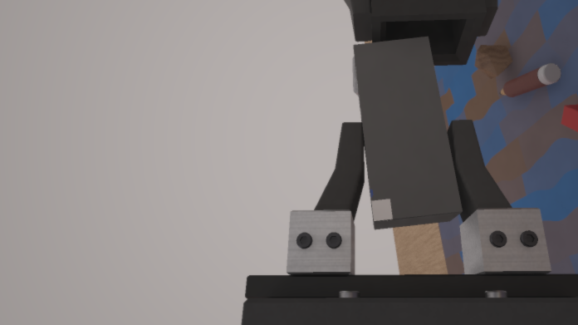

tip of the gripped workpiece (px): (389, 55)
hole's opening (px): (423, 42)
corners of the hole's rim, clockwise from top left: (386, 25), (467, 22), (455, 58), (385, 60)
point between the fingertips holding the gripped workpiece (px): (405, 131)
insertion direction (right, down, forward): [0.00, -0.93, 0.37]
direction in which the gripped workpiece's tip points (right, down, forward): [-0.10, -0.93, 0.34]
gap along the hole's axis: 5.0 mm
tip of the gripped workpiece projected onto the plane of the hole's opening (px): (389, 43)
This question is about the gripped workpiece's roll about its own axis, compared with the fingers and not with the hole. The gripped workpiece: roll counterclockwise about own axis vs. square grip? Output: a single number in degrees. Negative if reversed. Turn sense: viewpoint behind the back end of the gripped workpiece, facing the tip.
-0.1
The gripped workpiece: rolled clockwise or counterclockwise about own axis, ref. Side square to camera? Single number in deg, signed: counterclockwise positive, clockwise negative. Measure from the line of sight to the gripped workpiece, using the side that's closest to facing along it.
-6.6
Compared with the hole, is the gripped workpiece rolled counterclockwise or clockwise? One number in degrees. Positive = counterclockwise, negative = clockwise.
0.0
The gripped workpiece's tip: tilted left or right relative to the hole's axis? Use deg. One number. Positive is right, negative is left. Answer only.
-5.5
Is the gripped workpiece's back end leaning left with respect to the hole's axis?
no
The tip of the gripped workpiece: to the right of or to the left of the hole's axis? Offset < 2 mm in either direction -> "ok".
left
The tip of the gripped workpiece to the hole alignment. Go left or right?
right
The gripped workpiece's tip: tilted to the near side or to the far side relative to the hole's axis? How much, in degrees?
2.6 degrees to the near side
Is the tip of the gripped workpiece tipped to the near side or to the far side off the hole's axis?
near side
